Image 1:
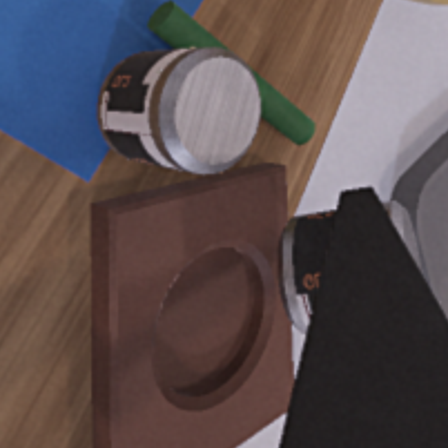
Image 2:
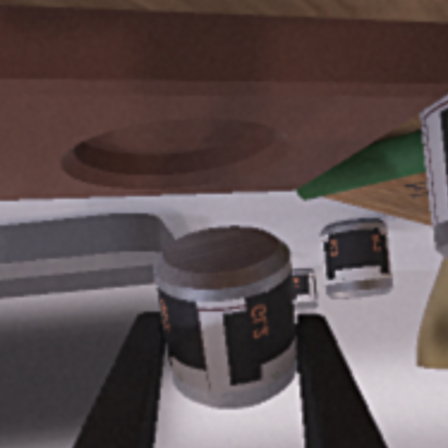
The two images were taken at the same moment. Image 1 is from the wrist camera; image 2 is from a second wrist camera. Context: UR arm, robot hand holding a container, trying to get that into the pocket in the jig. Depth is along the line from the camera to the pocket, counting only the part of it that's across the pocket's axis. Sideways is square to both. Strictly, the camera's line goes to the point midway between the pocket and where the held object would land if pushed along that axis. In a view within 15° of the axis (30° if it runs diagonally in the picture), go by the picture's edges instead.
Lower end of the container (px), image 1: (293, 273)
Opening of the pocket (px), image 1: (219, 321)
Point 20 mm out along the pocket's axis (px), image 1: (281, 351)
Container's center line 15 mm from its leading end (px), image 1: (356, 265)
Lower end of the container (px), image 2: (220, 247)
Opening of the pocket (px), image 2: (175, 160)
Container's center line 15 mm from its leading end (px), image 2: (228, 321)
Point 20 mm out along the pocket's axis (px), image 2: (187, 290)
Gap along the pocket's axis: 12 mm
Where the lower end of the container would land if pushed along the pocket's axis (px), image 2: (213, 179)
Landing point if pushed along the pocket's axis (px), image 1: (257, 262)

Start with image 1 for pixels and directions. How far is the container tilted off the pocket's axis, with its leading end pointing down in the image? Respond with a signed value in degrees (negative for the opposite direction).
24

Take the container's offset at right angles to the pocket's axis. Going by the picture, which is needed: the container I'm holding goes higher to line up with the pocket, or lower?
lower

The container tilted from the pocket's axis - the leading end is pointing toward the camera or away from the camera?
Toward

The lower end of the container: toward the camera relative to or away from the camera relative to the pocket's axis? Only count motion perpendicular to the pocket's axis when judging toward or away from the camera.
Away

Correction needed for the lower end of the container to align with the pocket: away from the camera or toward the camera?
Toward

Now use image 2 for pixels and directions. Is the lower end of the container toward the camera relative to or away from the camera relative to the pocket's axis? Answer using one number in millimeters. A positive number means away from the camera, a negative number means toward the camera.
14

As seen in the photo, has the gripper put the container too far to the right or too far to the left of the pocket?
It has put it too far to the right.

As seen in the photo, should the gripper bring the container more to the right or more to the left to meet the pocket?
It should bring it more to the left.
